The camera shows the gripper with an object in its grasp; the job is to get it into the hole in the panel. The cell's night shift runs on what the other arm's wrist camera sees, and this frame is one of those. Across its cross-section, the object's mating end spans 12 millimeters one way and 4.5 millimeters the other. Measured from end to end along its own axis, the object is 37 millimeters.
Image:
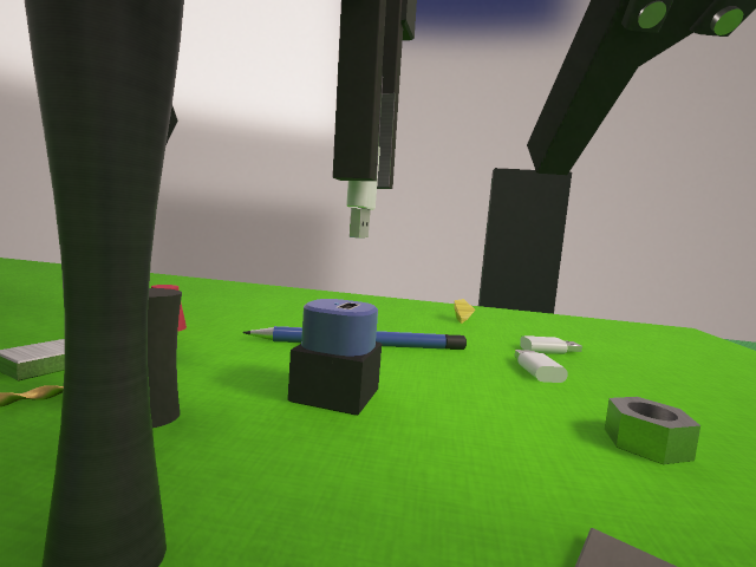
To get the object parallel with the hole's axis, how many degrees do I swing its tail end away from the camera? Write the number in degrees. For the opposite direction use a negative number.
2

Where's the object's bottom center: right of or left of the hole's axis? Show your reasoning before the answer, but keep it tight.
Bottom at (358, 237), hole at (348, 305)
Gap along the axis ≈ 29.3 mm
Pushed straight in, it lands at (353, 306)
Its miss has a component of 5.2 px right
Scale that way ≈ 2.36 px/mm
Offset = 5.2 / 2.36 = 2.2 mm
=> Right
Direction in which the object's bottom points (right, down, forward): [-0.08, 0.99, 0.14]
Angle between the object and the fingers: 2°
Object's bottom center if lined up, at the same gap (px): (353, 236)
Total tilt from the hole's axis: 2°
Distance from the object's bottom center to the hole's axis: 2.3 mm
